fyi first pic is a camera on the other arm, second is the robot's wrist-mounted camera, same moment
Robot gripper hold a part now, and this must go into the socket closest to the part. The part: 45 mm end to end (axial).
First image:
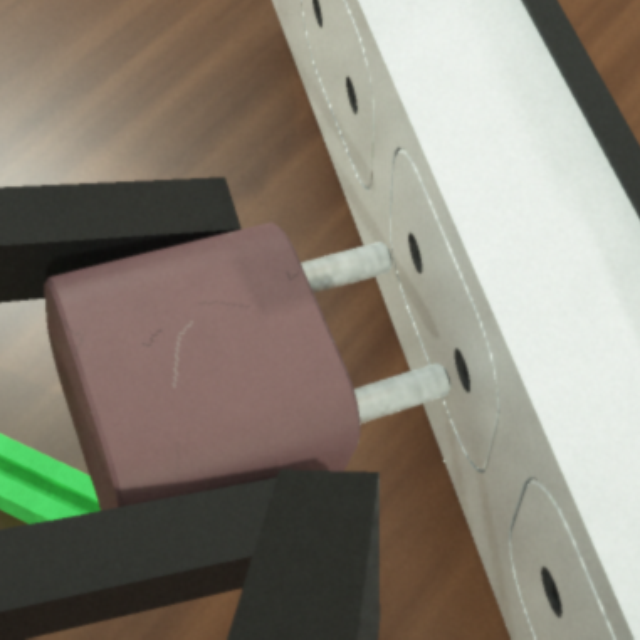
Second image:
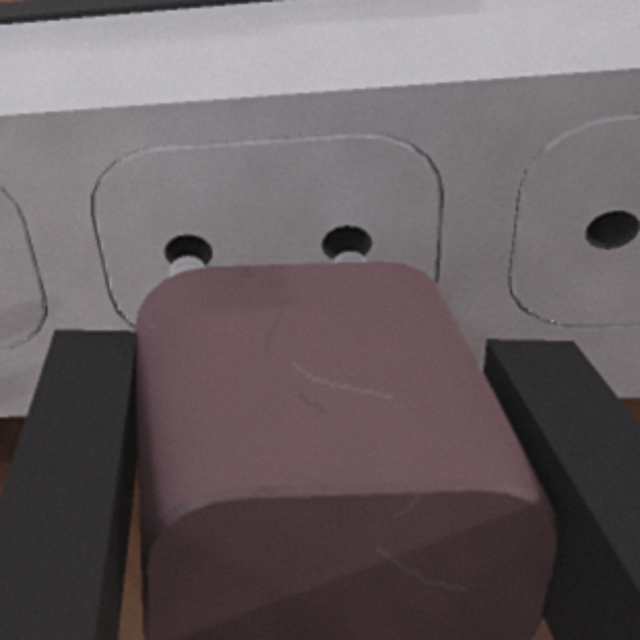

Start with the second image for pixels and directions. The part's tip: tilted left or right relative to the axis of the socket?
Left
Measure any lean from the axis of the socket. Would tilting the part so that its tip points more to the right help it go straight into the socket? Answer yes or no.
yes
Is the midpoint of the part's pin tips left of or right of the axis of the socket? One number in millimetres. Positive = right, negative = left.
0.0
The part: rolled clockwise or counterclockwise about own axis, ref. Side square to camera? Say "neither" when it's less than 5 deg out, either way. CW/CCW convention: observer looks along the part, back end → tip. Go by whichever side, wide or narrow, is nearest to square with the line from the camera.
Clockwise
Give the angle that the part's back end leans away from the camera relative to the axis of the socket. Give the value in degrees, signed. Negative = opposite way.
-9.0
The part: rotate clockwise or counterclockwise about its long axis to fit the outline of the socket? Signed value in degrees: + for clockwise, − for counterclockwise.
-6.4
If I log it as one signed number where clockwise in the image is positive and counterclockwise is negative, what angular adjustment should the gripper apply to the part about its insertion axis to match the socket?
-6.4°
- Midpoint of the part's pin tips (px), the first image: (414, 315)
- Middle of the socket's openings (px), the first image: (438, 309)
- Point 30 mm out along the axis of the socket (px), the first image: (217, 368)
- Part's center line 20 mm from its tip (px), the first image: (274, 357)
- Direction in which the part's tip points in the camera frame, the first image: [0.90, -0.24, 0.37]
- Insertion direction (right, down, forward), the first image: [0.95, -0.24, 0.19]
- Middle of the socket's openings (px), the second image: (266, 248)
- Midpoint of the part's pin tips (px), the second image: (267, 267)
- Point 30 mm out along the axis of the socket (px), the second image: (276, 461)
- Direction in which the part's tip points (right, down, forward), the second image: [-0.02, -0.45, 0.89]
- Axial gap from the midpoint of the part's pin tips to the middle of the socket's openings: 3.3 mm
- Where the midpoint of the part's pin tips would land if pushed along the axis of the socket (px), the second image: (266, 248)
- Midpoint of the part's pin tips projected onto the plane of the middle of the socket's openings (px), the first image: (438, 309)
